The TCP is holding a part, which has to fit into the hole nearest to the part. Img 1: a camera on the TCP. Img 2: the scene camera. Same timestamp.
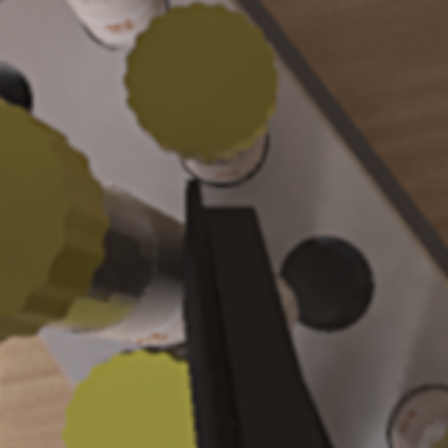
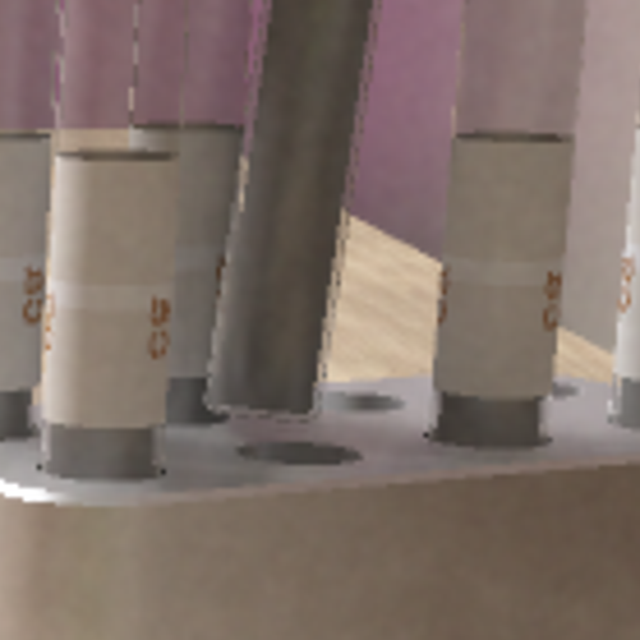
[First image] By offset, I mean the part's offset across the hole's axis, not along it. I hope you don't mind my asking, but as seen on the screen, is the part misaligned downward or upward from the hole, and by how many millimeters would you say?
Downward, 3.8 mm

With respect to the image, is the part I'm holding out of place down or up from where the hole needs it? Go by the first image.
down

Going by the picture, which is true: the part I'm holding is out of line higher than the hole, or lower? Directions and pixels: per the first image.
lower

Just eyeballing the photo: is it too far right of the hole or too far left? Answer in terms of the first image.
It's too far left.

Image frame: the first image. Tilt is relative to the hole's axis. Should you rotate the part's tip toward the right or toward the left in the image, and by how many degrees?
Toward the left, 9.0°

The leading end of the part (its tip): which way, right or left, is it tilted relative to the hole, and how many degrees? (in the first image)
Right, 9.0°

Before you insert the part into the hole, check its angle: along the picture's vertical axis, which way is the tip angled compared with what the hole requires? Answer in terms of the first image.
Down

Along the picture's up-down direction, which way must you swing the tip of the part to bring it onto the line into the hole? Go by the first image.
Upward

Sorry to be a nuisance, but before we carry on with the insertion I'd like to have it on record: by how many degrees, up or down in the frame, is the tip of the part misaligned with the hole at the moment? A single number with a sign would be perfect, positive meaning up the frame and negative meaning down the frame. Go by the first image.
-4.4°
